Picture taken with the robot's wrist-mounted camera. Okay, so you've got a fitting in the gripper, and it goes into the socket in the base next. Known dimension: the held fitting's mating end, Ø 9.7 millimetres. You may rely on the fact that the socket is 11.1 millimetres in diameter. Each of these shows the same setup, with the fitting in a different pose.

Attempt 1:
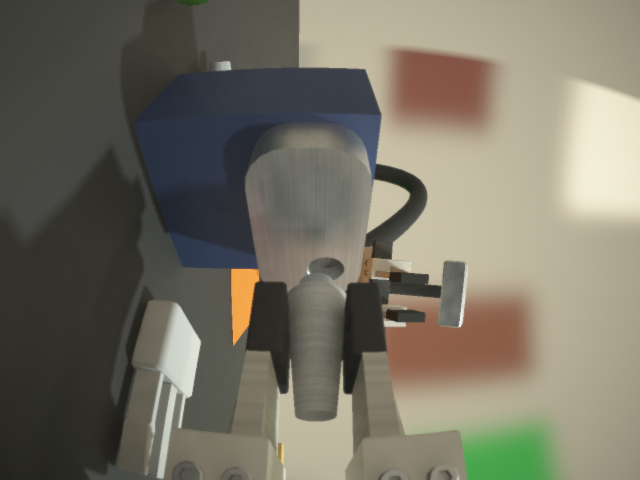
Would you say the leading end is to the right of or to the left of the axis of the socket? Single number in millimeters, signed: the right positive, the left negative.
-3
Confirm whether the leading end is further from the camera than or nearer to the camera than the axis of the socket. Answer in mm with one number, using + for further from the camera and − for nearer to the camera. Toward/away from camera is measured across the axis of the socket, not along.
-5
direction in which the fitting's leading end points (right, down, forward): [0.00, -0.71, 0.71]
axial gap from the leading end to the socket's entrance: 10 mm

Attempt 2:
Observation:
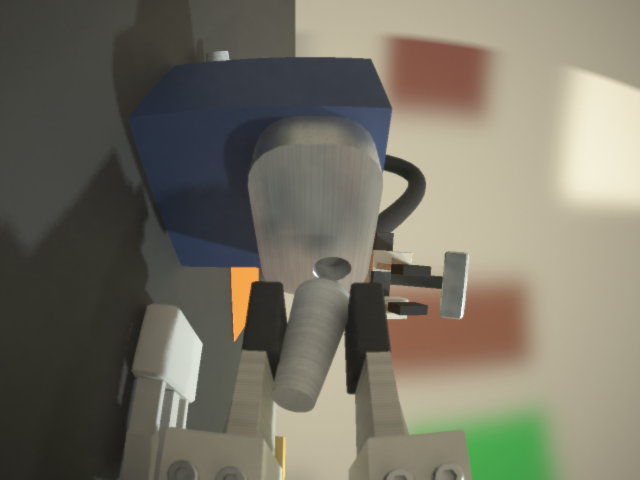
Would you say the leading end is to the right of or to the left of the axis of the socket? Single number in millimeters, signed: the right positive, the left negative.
-2
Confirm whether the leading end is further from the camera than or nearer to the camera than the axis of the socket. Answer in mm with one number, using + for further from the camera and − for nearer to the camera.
0
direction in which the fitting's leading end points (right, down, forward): [0.20, -0.50, 0.84]
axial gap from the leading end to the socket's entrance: 7 mm

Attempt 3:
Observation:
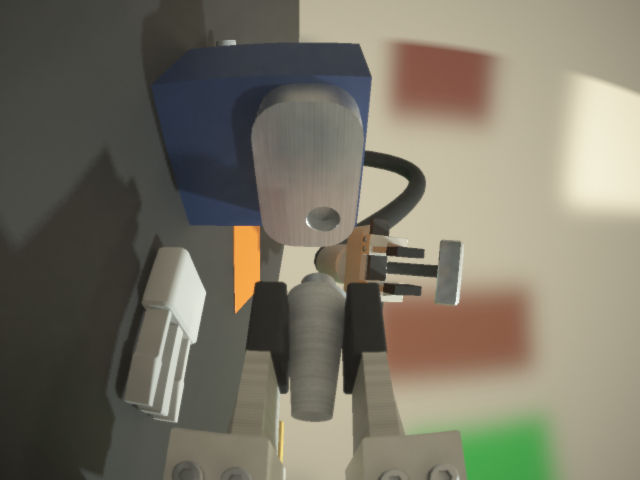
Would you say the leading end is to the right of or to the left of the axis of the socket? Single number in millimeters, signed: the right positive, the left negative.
-1
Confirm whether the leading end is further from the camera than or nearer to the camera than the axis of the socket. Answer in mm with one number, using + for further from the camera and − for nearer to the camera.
-2
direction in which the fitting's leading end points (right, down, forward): [0.04, -0.72, 0.69]
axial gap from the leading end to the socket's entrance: 28 mm

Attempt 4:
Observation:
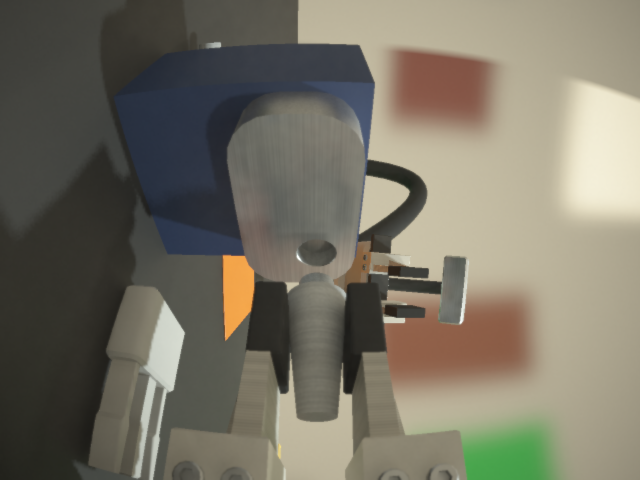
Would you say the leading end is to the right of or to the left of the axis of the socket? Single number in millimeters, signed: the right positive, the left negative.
0
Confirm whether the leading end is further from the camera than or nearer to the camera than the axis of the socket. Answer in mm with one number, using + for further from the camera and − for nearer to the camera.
4
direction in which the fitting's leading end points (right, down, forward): [-0.01, -0.73, 0.68]
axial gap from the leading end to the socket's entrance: 8 mm

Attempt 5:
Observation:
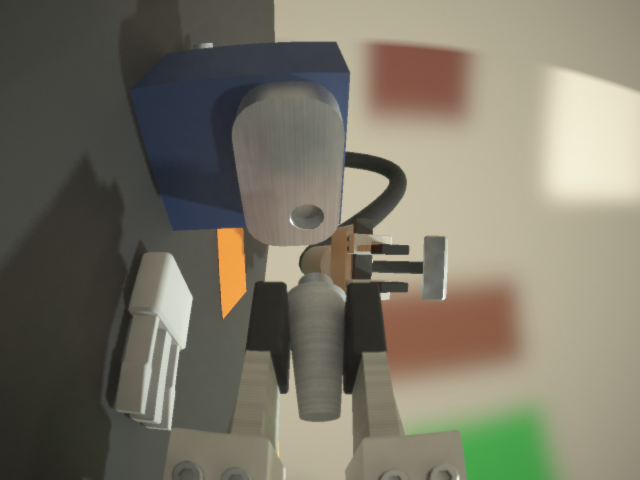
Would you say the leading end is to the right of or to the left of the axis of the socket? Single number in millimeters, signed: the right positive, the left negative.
1
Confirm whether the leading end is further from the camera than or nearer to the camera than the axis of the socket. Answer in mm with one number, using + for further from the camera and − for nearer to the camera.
-1
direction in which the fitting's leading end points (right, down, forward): [-0.03, -0.73, 0.68]
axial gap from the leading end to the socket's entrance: 28 mm

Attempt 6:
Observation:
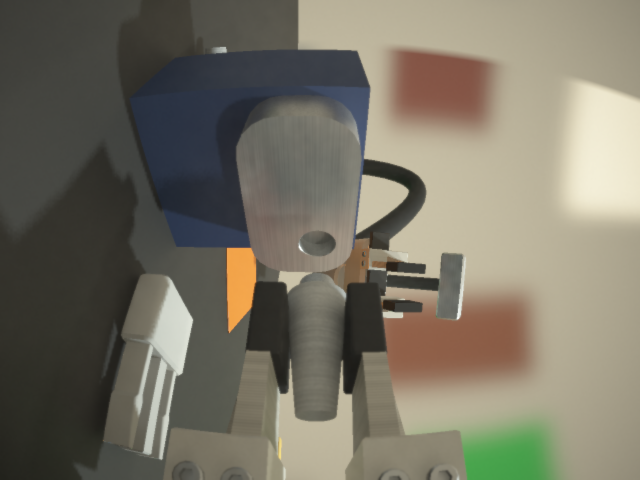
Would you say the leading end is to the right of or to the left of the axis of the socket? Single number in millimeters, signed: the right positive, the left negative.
0
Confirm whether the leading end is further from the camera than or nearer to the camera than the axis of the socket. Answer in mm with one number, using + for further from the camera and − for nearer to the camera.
0
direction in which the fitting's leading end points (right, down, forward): [0.00, -0.71, 0.71]
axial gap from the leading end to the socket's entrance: 15 mm
